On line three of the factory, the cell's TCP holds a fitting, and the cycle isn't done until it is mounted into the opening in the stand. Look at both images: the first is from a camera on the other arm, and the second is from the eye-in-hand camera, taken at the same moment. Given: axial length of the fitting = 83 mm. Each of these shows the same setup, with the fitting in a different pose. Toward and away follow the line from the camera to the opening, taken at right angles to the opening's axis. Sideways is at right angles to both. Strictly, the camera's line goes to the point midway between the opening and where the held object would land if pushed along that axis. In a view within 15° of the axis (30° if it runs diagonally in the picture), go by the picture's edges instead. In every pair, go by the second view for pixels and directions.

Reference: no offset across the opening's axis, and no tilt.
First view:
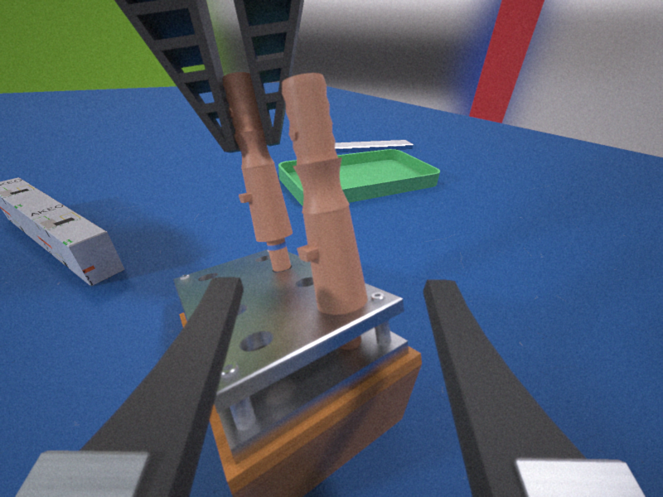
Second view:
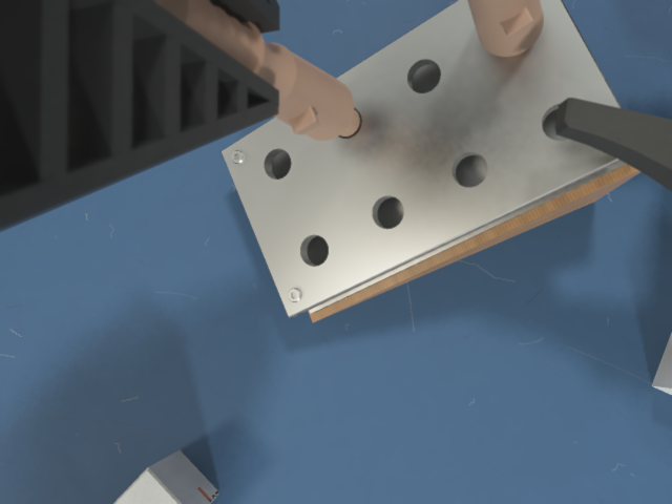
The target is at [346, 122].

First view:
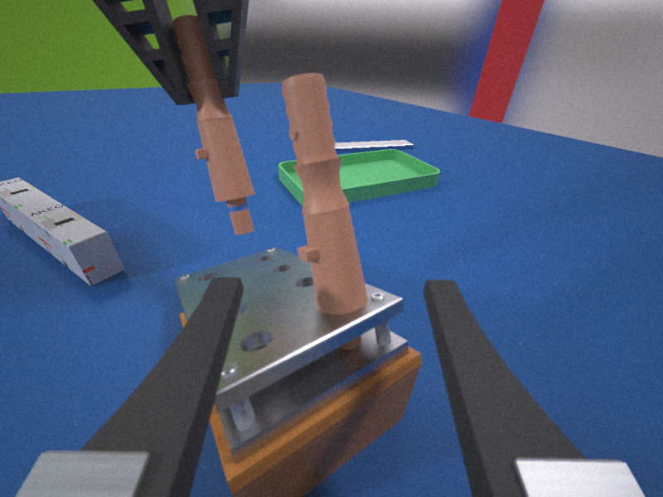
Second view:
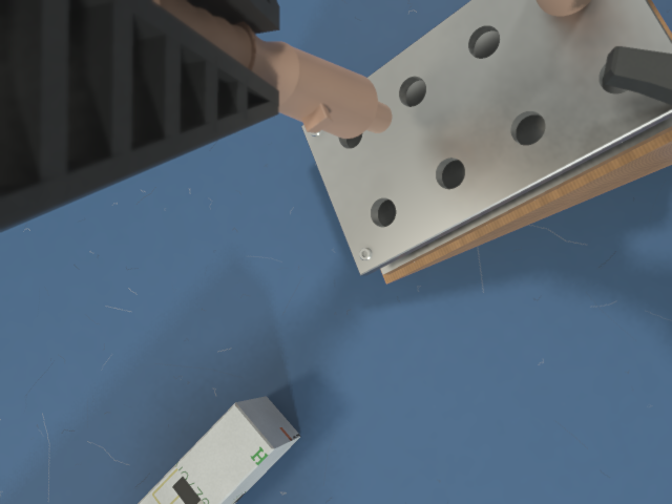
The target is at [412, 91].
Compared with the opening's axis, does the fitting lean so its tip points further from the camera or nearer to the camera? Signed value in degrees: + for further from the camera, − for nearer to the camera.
0
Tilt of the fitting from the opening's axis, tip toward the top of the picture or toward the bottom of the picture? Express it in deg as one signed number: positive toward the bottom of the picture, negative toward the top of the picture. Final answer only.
0
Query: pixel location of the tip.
[379, 118]
